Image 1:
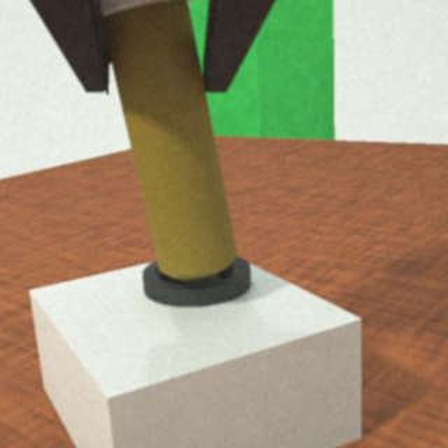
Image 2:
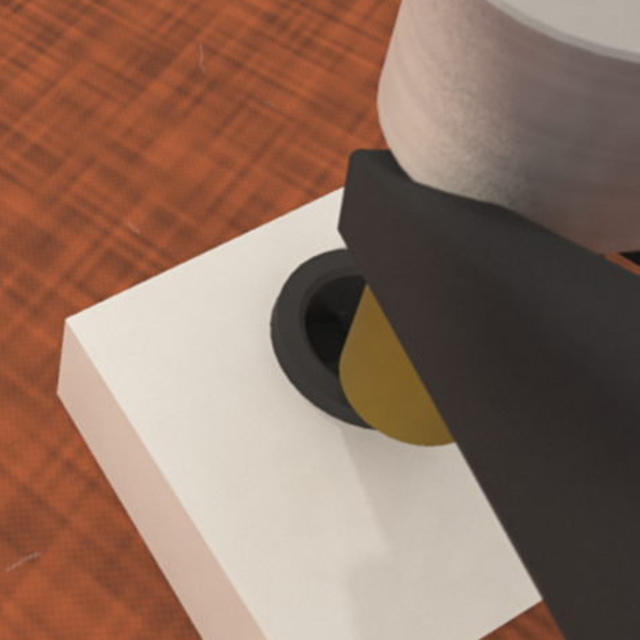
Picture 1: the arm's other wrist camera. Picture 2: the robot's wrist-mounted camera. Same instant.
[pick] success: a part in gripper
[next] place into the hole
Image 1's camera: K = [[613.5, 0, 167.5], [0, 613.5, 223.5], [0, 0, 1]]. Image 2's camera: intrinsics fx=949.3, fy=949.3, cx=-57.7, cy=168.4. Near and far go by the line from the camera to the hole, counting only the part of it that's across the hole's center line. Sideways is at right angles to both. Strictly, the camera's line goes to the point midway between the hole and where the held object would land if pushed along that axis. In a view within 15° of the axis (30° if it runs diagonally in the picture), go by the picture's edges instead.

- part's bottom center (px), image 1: [199, 265]
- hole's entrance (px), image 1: [195, 269]
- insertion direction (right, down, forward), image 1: [0.08, 0.96, 0.27]
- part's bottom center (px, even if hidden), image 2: [411, 383]
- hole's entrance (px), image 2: [374, 328]
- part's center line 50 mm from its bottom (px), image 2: [494, 224]
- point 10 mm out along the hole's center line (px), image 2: [392, 302]
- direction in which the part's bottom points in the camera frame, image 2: [0.18, 0.58, 0.80]
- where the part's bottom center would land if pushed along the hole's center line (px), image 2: [399, 396]
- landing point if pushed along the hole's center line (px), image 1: [200, 284]
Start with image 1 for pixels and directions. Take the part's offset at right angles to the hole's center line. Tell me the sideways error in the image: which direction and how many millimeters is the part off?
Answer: Right, 1.1 mm
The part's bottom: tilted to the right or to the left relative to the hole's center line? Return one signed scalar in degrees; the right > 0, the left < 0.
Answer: 8
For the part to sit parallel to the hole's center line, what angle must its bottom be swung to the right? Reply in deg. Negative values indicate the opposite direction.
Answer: -8
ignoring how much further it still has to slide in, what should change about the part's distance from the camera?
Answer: make it farther
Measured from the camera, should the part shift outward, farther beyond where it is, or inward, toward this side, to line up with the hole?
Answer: Outward
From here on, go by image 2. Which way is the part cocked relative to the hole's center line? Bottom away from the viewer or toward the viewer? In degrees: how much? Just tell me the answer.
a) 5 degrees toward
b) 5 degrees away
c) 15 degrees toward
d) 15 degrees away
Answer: b
